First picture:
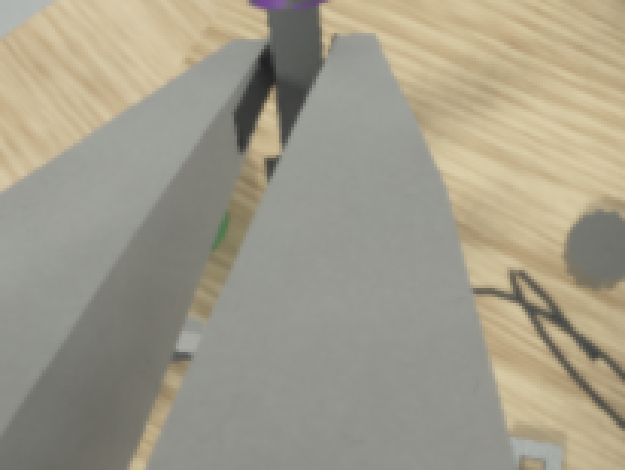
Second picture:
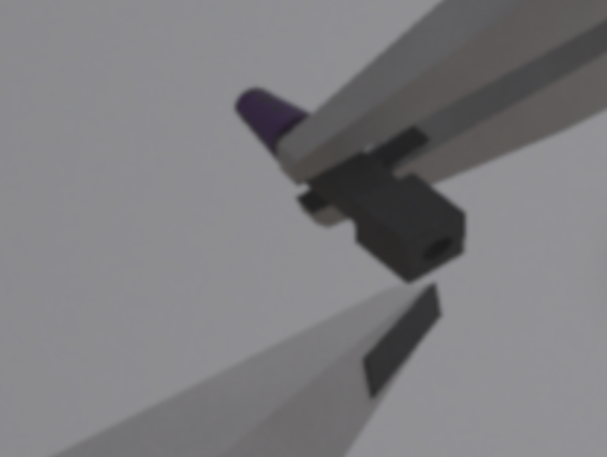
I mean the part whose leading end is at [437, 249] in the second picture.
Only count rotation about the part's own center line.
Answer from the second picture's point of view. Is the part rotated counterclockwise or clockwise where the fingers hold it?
clockwise
